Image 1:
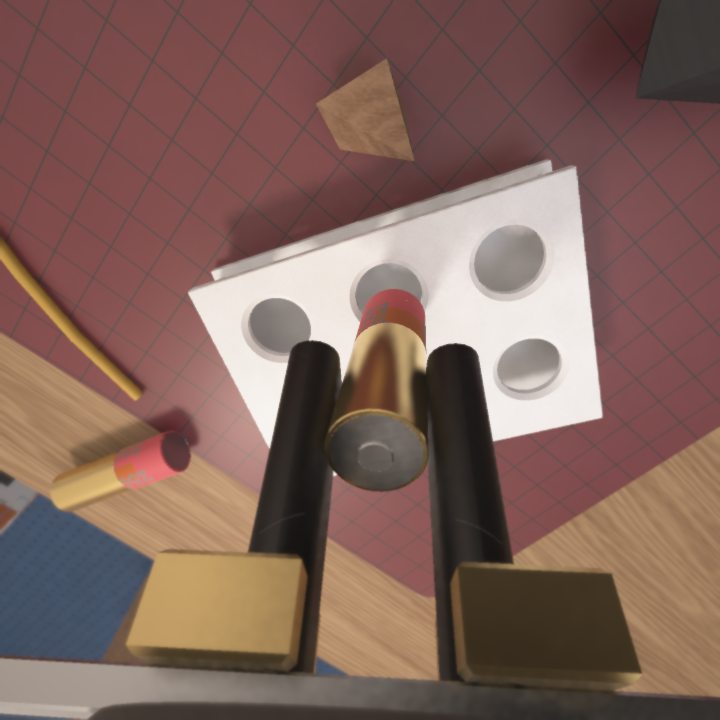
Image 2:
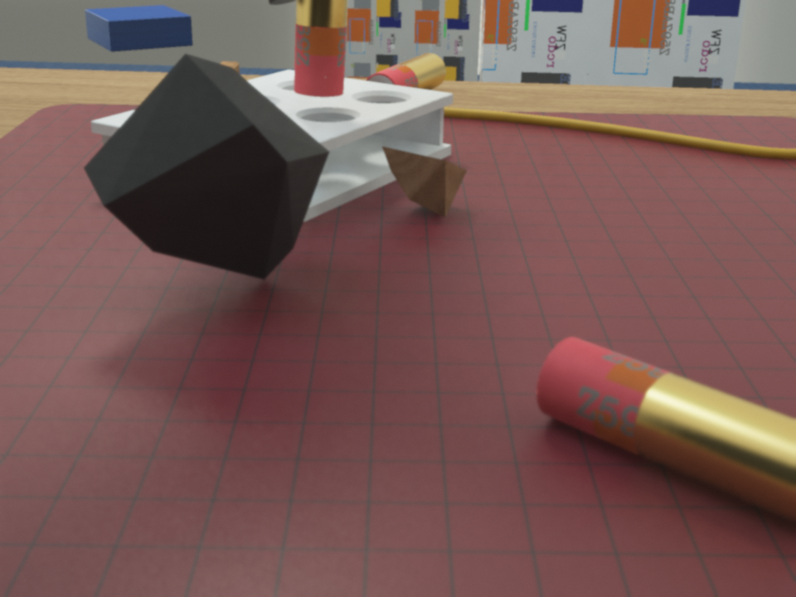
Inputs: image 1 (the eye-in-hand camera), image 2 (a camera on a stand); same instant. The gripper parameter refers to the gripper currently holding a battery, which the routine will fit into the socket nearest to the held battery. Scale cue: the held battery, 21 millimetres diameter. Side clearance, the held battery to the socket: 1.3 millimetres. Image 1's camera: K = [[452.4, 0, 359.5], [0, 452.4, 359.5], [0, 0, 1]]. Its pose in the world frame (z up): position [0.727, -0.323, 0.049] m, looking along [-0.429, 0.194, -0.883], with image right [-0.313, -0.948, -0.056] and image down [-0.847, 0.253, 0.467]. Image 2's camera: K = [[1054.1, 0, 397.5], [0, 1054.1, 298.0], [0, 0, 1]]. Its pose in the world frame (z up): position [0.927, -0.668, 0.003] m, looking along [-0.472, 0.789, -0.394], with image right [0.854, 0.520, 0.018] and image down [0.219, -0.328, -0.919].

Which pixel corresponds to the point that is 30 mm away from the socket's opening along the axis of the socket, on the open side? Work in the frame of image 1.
(388, 333)
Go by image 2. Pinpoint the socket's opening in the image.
(328, 114)
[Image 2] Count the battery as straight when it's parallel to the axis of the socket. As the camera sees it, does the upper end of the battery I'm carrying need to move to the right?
No
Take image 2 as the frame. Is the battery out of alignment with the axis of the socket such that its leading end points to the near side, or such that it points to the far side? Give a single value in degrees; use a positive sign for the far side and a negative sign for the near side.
-2.3
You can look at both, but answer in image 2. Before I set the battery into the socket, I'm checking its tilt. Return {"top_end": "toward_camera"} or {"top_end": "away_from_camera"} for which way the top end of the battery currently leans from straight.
{"top_end": "away_from_camera"}
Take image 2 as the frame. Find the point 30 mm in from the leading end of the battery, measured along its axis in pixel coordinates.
(321, 19)
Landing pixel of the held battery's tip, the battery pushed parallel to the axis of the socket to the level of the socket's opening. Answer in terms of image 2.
(318, 113)
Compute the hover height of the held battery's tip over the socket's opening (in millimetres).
8.5 mm
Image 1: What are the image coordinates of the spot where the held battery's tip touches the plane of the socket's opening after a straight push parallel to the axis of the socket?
(393, 309)
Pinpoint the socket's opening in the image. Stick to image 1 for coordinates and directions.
(388, 297)
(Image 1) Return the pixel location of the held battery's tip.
(393, 318)
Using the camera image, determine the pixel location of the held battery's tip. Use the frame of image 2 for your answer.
(318, 93)
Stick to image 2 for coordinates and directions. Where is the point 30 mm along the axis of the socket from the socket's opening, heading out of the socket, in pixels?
(327, 42)
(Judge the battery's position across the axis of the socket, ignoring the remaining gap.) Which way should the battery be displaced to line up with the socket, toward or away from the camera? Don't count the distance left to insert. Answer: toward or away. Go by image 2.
toward
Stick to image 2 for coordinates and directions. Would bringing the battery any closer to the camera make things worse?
No
